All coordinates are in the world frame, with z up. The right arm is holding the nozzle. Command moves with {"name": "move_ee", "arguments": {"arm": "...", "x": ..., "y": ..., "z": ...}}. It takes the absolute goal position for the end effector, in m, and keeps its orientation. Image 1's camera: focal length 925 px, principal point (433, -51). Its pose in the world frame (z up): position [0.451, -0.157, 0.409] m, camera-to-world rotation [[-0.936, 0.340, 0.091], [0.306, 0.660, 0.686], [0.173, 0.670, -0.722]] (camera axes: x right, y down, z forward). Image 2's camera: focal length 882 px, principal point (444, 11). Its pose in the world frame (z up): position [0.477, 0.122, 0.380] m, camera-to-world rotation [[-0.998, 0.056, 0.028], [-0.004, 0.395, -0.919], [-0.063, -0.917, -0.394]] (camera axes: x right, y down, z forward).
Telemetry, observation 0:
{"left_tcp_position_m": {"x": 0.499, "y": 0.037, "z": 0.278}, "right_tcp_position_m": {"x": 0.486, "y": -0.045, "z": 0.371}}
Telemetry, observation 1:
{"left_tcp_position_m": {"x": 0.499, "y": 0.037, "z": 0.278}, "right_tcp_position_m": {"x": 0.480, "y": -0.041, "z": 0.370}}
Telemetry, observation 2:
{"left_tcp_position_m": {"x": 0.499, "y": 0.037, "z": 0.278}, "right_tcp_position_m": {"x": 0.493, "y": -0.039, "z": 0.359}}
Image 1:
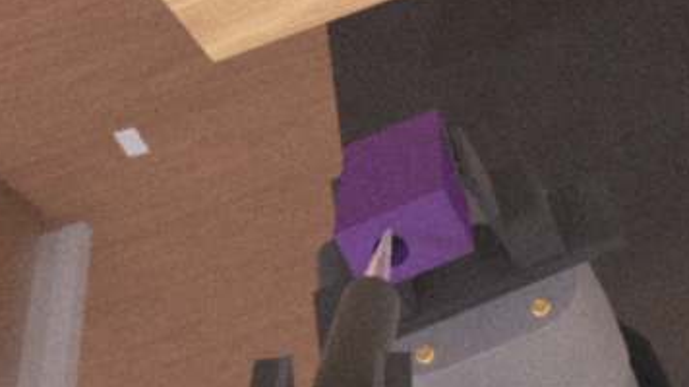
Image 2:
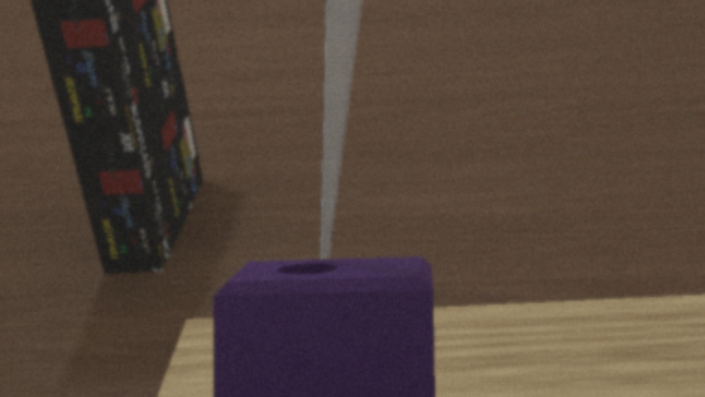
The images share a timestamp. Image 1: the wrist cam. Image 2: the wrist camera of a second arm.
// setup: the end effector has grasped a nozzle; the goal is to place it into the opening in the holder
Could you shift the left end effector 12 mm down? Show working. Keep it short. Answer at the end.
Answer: Now at {"x": 0.499, "y": 0.037, "z": 0.278}
Move by {"x": 0.000, "y": 0.000, "z": -0.012}
x: 0.499 + 0.000 = 0.499
y: 0.037 + 0.000 = 0.037
z: 0.278 - 0.012 = 0.266
Final answer: {"name": "move_ee", "arguments": {"arm": "left", "x": 0.499, "y": 0.037, "z": 0.266}}
